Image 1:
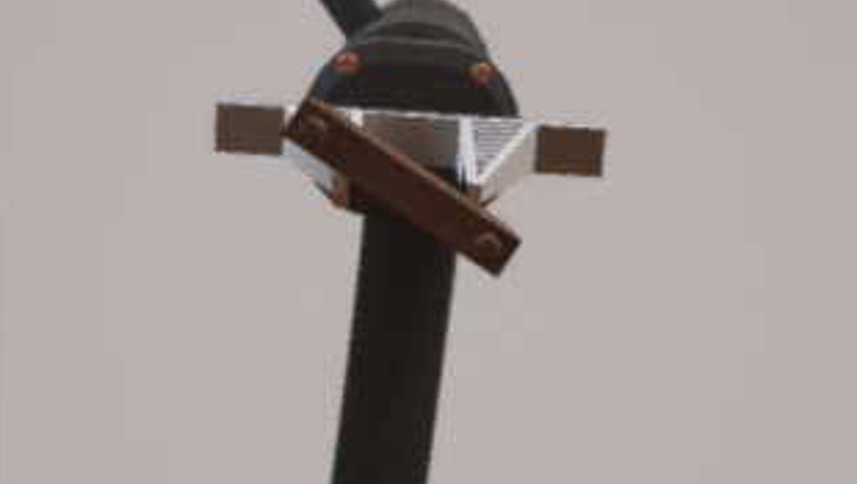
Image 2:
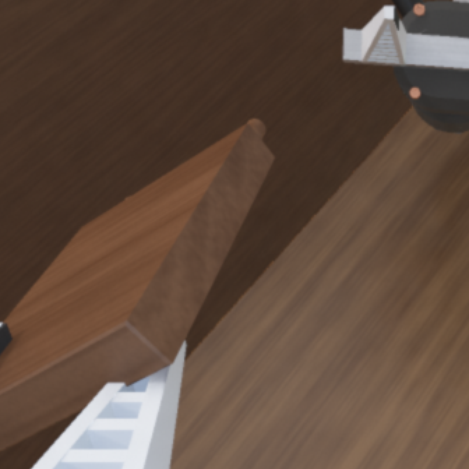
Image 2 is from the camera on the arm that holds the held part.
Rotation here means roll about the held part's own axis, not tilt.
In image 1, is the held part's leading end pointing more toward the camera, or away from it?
Toward
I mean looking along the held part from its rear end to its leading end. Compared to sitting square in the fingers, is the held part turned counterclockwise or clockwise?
Counterclockwise
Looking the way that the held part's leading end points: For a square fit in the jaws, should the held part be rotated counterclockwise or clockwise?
Clockwise
